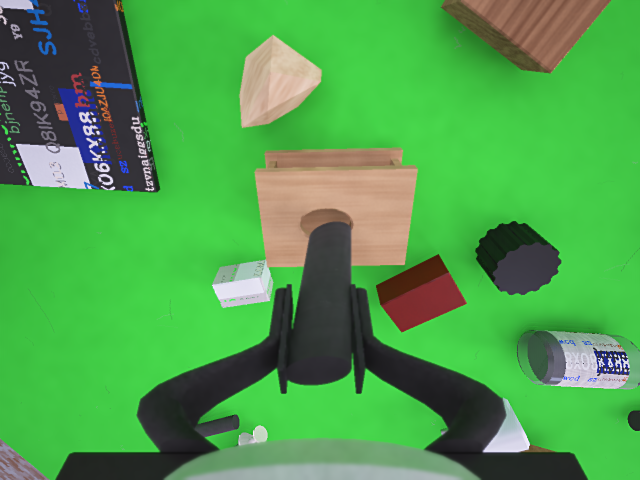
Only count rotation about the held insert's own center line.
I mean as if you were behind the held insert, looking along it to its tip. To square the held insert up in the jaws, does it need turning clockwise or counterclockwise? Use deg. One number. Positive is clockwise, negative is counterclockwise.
+27
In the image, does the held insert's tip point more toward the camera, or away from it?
Away
